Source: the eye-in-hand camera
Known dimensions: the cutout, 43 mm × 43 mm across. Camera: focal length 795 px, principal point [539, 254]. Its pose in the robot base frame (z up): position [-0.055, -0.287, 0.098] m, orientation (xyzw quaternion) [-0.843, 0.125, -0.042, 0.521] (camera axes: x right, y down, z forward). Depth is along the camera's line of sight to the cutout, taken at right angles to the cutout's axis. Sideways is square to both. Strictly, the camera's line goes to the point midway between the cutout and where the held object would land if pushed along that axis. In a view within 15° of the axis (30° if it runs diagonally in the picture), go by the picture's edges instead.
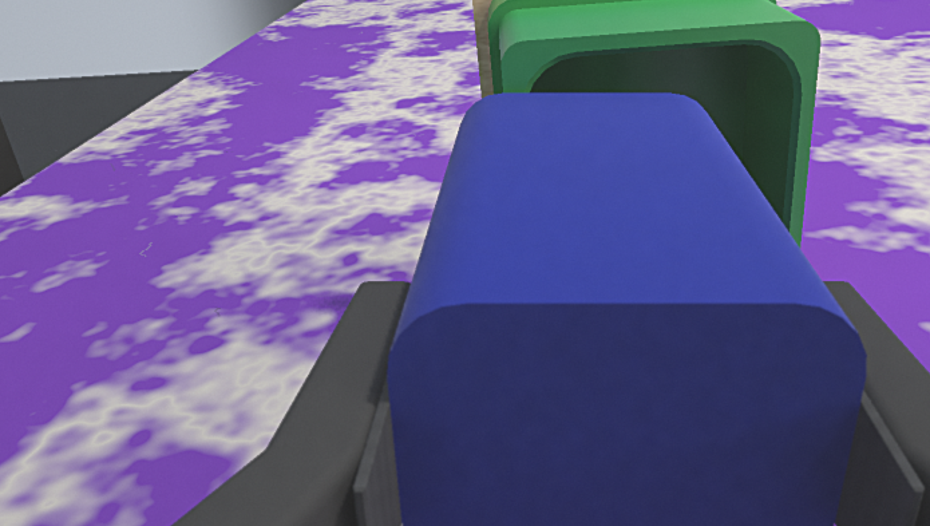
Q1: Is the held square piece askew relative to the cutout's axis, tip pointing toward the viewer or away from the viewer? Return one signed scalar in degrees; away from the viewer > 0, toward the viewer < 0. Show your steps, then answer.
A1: If it were straight, the held square piece would be seen about 25° from end-on
It's seen about 23° from end-on
Its rear end leans 25 - 23 = 2° toward the viewer, so its tip points away from the viewer
Final answer: 2
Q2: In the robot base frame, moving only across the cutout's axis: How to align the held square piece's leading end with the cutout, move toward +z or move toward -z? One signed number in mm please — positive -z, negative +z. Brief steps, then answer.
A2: Move to the right ≈ 13.6 mm, along [0.93, -0.19, 0.32]
Move away from the viewer ≈ 1.1 mm, along [0.31, -0.06, -0.95]
z: 13.6 × 0.32 + 1.1 × -0.95 = 3.3 mm
Final answer: -3.3
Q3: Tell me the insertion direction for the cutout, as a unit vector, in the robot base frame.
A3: [0.20, 0.98, 0.00]
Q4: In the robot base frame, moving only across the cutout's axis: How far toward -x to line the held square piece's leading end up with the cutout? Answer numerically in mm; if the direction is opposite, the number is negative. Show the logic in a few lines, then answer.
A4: Move to the right ≈ 13.6 mm, along [0.93, -0.19, 0.32]
Move away from the viewer ≈ 1.1 mm, along [0.31, -0.06, -0.95]
x: 13.6 × 0.93 + 1.1 × 0.31 = 13.0 mm
Final answer: -13.0
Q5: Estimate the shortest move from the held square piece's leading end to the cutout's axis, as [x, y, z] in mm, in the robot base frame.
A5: [13.0, -2.6, 3.3]
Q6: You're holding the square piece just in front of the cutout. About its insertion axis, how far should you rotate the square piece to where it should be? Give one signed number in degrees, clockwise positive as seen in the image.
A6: -3°
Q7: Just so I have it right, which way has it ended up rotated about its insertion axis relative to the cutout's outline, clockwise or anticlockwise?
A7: Clockwise
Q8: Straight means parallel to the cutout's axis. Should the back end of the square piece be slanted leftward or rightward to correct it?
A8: It should be slanted rightward.
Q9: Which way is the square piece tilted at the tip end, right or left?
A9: Right
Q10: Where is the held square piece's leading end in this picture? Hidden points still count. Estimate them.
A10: [583, 213]
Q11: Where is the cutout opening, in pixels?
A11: [660, 182]
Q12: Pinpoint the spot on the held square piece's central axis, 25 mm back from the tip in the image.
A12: [592, 285]
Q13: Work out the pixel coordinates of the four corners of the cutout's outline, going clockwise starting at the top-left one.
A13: [522, 62], [800, 41], [779, 285], [539, 304]
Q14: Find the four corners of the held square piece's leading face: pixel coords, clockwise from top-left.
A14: [456, 93], [716, 93], [694, 318], [466, 318]
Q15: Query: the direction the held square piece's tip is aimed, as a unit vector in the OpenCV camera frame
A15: [0.00, -0.44, 0.90]
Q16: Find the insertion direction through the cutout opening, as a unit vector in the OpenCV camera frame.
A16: [-0.06, -0.45, 0.89]
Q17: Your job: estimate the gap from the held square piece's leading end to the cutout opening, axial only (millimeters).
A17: 2.6 mm
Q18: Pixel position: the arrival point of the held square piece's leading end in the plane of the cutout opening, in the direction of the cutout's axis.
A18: [581, 206]
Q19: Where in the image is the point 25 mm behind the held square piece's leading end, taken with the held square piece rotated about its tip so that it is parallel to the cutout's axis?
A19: [603, 287]
